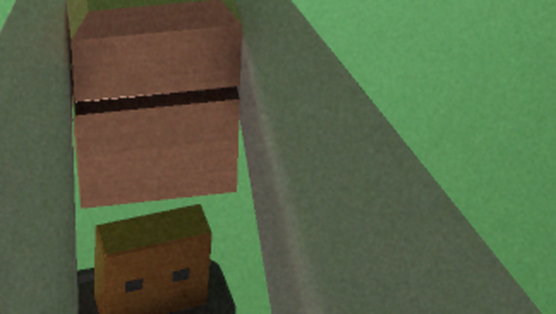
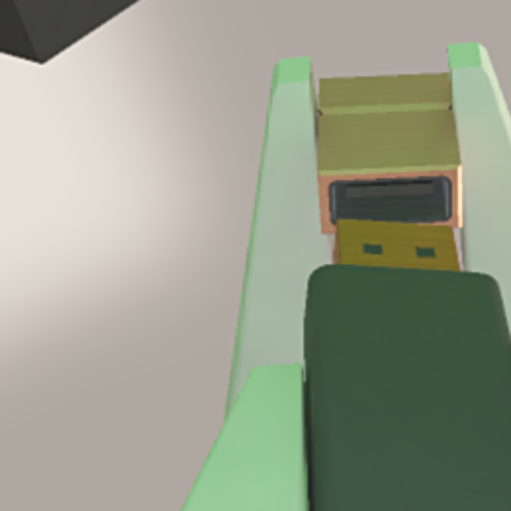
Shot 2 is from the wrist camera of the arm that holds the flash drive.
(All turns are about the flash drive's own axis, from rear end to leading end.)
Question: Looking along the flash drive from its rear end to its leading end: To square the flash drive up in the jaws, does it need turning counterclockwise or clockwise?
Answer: Counterclockwise
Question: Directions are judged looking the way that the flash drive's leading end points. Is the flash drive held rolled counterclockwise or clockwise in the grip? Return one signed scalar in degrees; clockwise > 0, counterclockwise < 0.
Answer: 9
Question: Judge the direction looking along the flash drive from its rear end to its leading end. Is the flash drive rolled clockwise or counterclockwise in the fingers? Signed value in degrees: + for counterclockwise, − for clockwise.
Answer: -9
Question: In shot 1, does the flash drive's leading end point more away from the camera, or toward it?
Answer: Toward
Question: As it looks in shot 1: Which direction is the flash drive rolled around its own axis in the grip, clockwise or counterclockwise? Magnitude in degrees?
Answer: Counterclockwise, 9°
